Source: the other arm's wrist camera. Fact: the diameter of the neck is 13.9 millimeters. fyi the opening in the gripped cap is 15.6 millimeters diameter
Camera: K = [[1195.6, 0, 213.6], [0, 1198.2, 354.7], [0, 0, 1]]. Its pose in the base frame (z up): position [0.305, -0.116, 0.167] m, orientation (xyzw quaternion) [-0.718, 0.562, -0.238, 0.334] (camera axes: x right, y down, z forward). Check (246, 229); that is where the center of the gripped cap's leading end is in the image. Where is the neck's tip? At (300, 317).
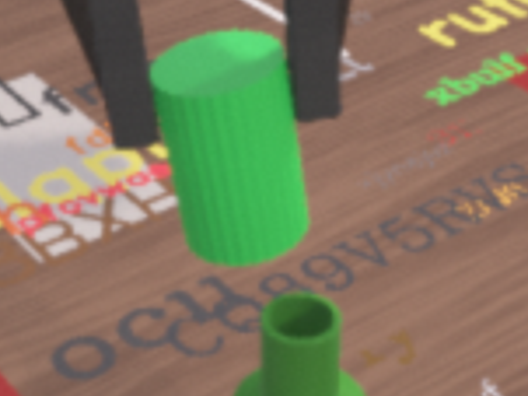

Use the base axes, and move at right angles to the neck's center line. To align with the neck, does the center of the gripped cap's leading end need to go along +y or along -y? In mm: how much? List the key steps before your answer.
Move right ≈ 9.1 mm, along [0.22, -0.98, 0.00]
Move to the far side ≈ -7.1 mm, along [0.98, 0.22, 0.00]
y: 9.1 × -0.98 + -7.1 × 0.22 = -10.5 mm
Answer: 10.5 mm -y

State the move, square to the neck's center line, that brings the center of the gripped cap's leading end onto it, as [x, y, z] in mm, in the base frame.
[-5.0, -10.4, 0.0]

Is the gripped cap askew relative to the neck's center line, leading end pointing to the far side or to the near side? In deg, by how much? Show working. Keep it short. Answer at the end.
If it were straight, the gripped cap would be seen about 54° from end-on
It's seen about 56° from end-on
Its tail end leans 56 - 54 = 2° to the far side, so its leading end points to the near side
Answer: 2 deg to the near side

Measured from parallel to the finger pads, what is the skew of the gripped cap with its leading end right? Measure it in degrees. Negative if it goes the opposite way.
3

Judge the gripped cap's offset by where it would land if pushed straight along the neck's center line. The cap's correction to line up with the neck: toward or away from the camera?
Toward

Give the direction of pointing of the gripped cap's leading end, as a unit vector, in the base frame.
[0.01, -0.14, -0.99]

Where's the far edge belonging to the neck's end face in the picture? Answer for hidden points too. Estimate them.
(300, 291)

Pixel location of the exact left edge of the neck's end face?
(259, 317)

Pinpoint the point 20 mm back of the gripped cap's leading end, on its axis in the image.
(227, 124)

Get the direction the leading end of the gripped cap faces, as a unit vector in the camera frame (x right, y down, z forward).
[0.17, 0.75, 0.63]

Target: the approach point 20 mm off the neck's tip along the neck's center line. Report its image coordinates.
(302, 219)

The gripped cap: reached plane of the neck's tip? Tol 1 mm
no

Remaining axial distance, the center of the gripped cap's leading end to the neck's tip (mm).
13.2 mm

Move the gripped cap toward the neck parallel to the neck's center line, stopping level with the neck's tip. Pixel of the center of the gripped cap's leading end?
(248, 290)
